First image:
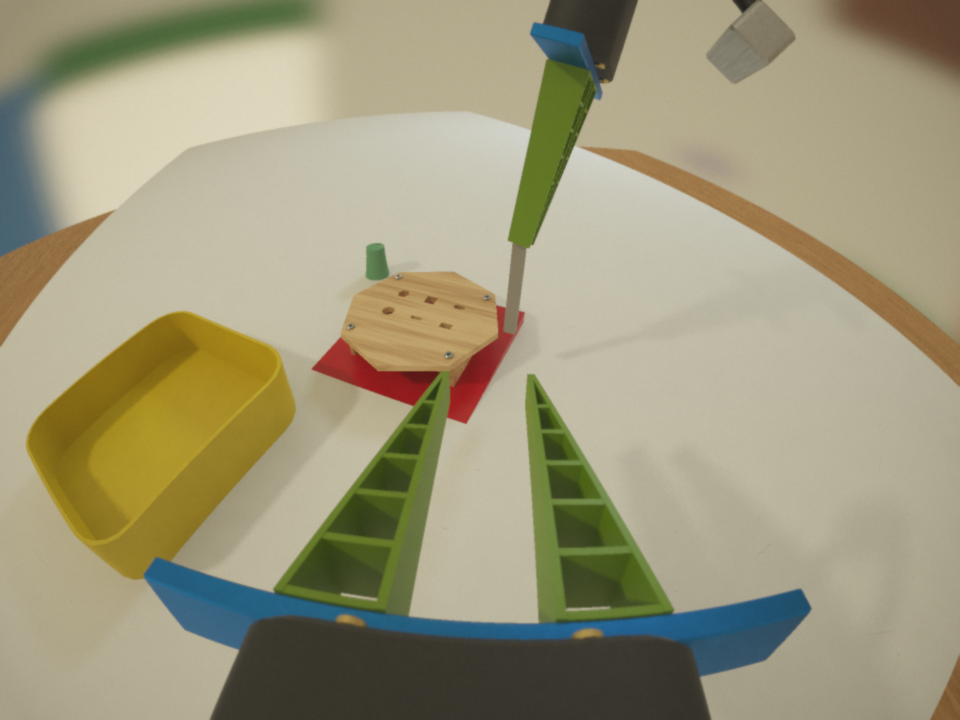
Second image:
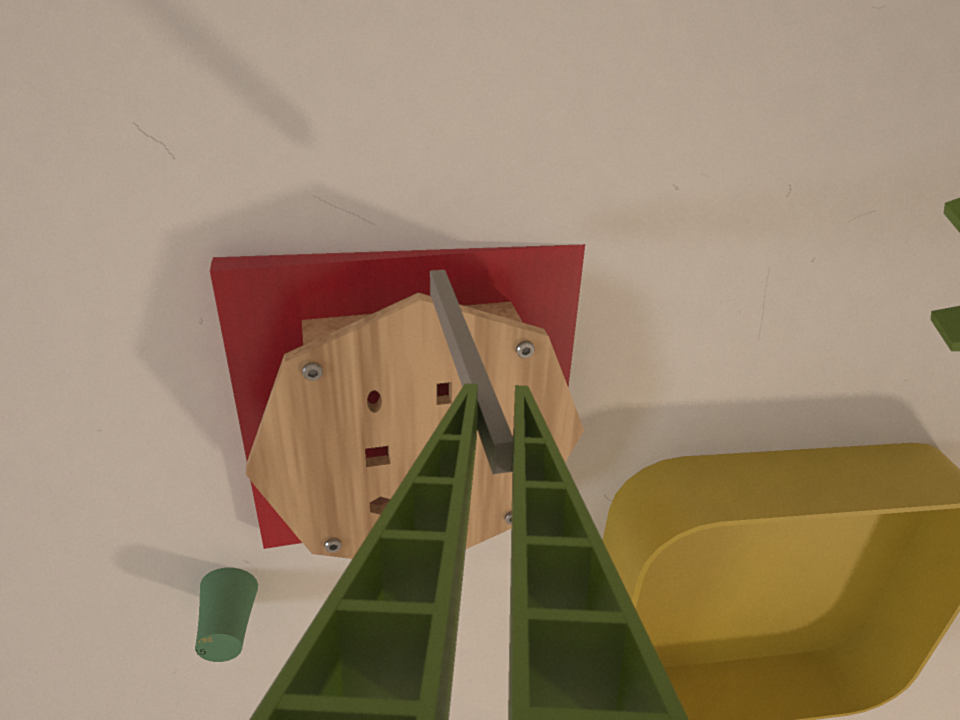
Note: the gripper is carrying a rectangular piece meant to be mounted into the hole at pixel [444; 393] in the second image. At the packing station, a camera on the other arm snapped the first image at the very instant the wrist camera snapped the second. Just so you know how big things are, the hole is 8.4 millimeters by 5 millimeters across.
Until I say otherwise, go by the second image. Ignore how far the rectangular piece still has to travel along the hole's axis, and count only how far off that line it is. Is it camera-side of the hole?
Yes.
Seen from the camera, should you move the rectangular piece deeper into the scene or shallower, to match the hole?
Deeper
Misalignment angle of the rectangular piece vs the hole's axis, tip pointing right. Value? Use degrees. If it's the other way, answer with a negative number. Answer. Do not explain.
1
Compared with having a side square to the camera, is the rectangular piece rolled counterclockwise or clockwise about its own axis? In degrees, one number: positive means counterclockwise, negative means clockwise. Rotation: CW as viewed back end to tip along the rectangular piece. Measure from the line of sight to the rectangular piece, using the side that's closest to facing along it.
-18
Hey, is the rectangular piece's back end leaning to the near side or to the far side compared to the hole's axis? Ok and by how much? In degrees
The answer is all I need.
1° to the near side
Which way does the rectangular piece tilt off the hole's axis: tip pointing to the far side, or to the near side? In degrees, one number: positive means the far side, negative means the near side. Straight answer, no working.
1
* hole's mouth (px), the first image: [445, 325]
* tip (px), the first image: [509, 331]
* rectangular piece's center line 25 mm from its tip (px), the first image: [513, 299]
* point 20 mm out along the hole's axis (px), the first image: [444, 301]
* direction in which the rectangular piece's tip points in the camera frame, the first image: [-0.05, 0.73, 0.68]
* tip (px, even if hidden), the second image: [437, 281]
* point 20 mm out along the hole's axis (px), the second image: [457, 432]
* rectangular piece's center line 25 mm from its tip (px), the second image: [453, 325]
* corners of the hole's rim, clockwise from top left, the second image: [436, 383], [452, 381], [451, 403], [436, 405]
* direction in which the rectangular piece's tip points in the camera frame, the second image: [-0.21, -0.52, 0.82]
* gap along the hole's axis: 6 mm
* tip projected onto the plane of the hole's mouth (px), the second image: [433, 271]
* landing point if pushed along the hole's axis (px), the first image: [509, 339]
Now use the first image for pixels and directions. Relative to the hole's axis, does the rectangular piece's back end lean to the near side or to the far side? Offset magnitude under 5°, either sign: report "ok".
ok
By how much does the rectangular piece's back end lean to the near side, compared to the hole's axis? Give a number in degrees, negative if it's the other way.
-1
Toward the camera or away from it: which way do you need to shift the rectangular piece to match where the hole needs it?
Away
